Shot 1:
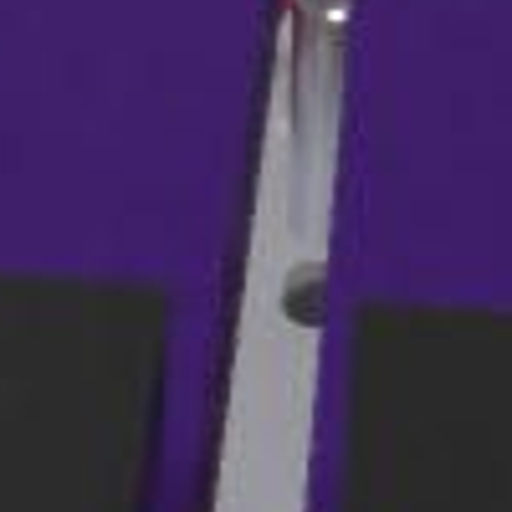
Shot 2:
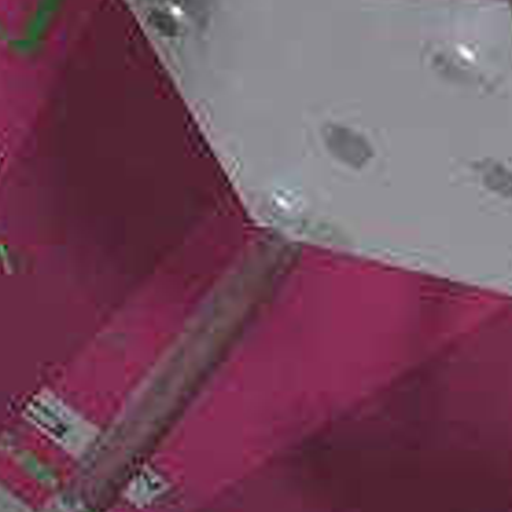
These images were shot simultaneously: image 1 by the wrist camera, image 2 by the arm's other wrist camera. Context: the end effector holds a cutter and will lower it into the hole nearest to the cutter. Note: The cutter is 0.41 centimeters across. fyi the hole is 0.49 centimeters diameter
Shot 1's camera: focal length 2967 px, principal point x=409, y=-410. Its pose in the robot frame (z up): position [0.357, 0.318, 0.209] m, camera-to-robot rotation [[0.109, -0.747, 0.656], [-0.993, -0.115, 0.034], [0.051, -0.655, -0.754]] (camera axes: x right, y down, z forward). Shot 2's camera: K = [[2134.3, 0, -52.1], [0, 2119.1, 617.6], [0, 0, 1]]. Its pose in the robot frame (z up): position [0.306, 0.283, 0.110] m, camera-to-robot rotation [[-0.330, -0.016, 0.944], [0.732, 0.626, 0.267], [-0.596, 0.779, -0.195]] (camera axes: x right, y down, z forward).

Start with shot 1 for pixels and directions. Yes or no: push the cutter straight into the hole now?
Yes. It's lined up and straight, so slide it straight in.
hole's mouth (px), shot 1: x=315, y=293
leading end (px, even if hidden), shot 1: x=316, y=222
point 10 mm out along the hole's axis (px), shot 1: x=319, y=218
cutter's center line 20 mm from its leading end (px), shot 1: x=325, y=52
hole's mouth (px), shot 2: x=348, y=147
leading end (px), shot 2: x=280, y=240
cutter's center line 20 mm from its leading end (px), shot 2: x=127, y=441
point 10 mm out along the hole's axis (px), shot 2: x=274, y=243
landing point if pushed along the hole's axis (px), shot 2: x=350, y=148
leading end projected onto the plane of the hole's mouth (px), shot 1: x=312, y=293
